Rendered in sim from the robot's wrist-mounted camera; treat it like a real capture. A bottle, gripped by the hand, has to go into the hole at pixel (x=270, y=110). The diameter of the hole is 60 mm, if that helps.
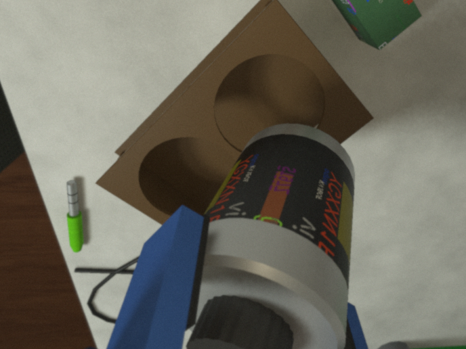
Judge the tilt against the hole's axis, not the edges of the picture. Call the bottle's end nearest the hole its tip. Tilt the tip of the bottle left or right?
Left

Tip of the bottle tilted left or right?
Right

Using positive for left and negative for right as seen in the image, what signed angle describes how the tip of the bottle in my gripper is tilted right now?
-21.6°

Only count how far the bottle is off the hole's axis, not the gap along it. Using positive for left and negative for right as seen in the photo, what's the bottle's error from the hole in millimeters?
-2.8 mm

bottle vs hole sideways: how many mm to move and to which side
2.8 mm, left

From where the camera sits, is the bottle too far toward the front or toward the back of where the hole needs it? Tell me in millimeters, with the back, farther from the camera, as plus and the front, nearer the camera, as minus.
+24.0 mm
